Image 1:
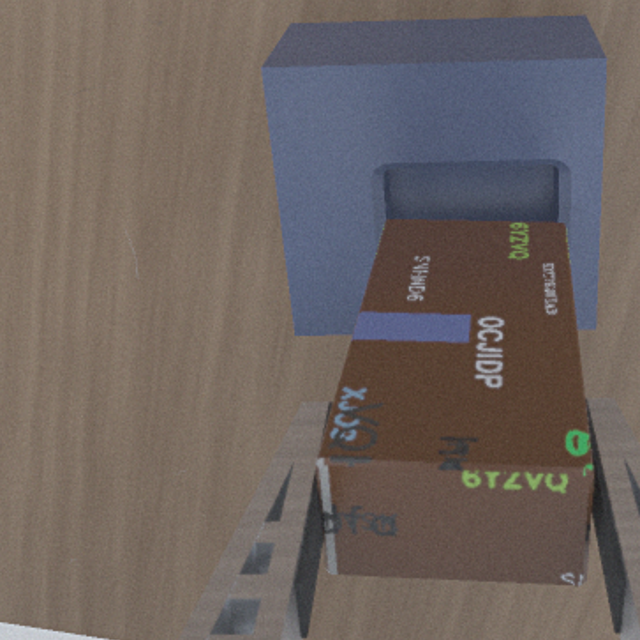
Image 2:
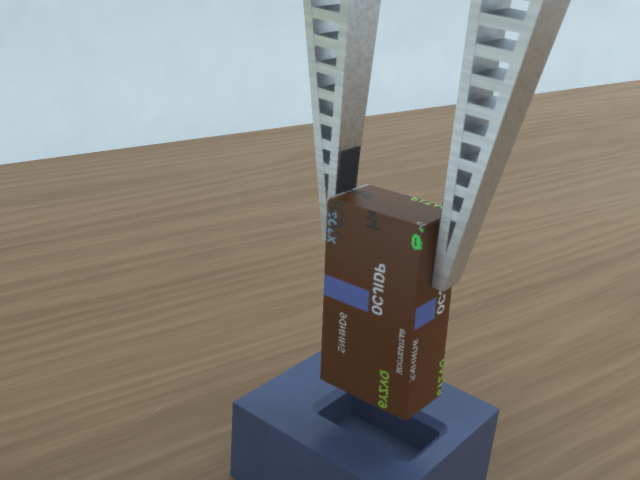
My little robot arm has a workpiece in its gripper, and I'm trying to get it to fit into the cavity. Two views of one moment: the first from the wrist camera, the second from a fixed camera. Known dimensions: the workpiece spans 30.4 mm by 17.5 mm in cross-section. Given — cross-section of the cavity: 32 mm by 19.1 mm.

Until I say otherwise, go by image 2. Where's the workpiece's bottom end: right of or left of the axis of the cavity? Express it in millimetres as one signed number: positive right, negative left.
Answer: -1.0
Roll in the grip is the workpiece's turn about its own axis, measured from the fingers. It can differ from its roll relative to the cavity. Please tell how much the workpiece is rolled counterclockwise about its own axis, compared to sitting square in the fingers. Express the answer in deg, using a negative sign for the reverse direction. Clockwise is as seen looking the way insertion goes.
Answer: 0.0
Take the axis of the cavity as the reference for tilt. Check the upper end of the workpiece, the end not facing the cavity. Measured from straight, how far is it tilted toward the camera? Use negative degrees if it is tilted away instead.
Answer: -1.9°
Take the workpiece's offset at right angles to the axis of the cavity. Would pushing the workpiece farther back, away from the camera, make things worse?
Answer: No
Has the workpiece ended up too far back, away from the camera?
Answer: No
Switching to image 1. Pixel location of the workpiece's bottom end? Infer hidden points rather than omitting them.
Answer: (475,264)
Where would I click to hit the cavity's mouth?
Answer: (472,218)
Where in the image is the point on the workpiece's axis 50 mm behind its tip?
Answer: (456,489)
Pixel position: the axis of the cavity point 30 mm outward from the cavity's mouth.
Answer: (473,315)
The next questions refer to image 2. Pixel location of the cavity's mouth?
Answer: (379,417)
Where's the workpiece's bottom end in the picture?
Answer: (379,387)
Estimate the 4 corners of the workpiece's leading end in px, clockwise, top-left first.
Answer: (321,379), (356,358), (439,396), (405,420)
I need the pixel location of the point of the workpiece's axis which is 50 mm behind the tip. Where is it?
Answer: (391,223)
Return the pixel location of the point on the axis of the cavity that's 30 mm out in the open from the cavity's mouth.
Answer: (390,328)
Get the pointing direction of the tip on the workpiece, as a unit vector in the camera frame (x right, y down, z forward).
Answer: [-0.03, 0.93, 0.37]
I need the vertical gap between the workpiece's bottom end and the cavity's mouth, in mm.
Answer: 11.7 mm
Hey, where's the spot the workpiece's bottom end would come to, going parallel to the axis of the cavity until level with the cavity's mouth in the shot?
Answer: (375,421)
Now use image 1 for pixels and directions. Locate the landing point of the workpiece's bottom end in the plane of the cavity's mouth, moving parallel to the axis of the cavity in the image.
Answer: (474,230)
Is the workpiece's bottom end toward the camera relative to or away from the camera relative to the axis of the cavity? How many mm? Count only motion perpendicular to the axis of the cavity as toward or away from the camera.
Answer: Away, 2.5 mm
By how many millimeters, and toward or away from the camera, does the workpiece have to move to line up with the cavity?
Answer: 2.5 mm toward the camera.
